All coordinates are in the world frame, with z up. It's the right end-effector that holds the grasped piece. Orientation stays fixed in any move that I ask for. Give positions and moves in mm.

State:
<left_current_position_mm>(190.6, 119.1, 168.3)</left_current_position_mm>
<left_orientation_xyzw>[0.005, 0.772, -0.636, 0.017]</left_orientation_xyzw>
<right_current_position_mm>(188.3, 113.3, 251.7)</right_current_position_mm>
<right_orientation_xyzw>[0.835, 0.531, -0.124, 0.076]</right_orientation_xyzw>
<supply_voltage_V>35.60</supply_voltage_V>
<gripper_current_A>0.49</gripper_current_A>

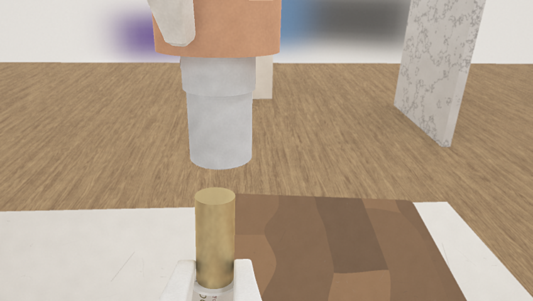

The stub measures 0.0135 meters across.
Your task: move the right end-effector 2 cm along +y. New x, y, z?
(188.3, 133.3, 251.7)
